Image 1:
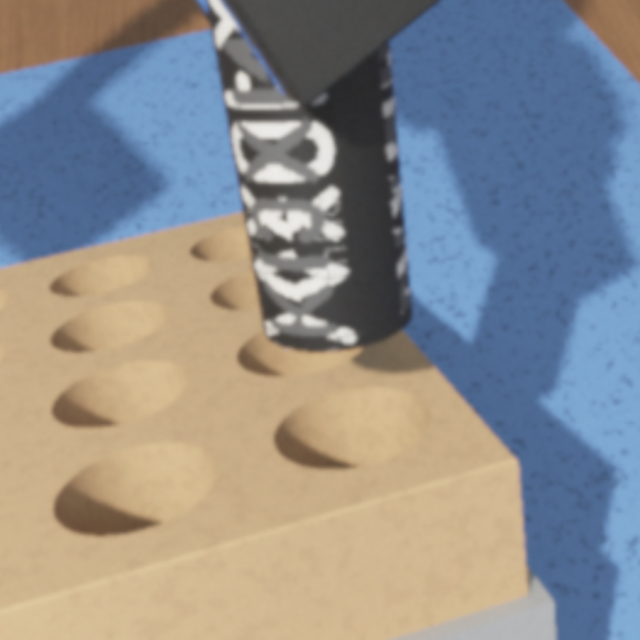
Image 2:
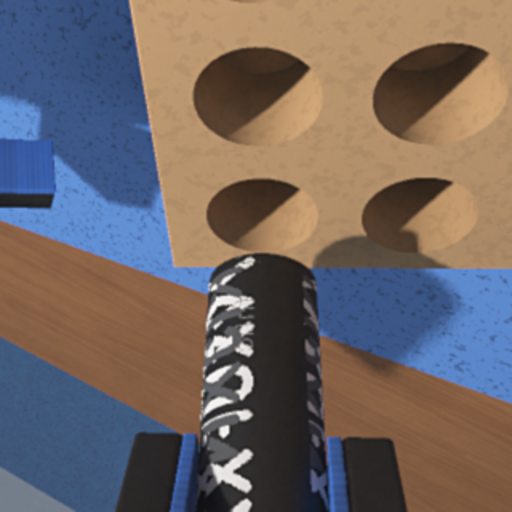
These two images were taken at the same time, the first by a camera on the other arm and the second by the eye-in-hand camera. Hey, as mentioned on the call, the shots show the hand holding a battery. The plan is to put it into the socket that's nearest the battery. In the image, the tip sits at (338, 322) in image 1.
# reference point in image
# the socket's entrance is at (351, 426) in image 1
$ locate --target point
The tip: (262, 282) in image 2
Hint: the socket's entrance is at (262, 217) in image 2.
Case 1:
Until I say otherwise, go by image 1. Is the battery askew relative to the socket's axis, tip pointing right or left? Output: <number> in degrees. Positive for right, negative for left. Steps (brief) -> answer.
Tip at (338, 322)
20 mm back along its center line: (319, 177)
If it were straight, that would be at (313, 179)
The difference has a component of 6.9 px right
At about 7.76 px/mm, that's 6.9 / 7.76 = 0.9 mm
Its tail end leans asin(0.9 / 20) = 3° that way, so its tip points left
=> -3
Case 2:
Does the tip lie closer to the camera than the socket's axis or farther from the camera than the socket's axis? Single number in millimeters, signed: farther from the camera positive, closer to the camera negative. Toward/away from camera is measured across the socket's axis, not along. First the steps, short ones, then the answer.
Image 1: tip at (338, 322), socket at (351, 426)
Image 2: tip at (262, 282), socket at (262, 217)
Let g be the gap along the axis, d the offset away from image 1's camera, and s the offset to the right in image 1
s ≈ 0.7 mm
In image 1 it looks 14.5 mm out along the axis: 0.87 g + 0.49 d = 14.5
In image 2 it looks 0.3 mm across the axis (right is positive): 0.99 d - 0.15 s = 0.3
Solving: g = 16.4 mm, d = 0.4 mm
=> 0.4
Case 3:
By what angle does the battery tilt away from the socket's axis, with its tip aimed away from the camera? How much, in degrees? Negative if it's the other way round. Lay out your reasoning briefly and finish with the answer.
If it were straight, the battery would be seen about 67° from end-on
It's seen about 68° from end-on
Its tail end leans 68 - 67 = 1° farther from the camera, so its tip points closer to the camera
=> -1
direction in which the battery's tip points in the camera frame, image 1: [0.10, 0.85, 0.52]
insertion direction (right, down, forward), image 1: [0.14, 0.83, 0.54]
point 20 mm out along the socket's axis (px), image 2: (260, 296)
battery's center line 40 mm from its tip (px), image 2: (262, 494)
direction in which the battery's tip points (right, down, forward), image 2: [0.05, -0.71, 0.70]
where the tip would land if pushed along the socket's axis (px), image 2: (263, 219)
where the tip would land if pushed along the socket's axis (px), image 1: (356, 423)
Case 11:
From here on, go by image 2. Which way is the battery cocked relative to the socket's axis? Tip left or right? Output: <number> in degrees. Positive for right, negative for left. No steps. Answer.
-1
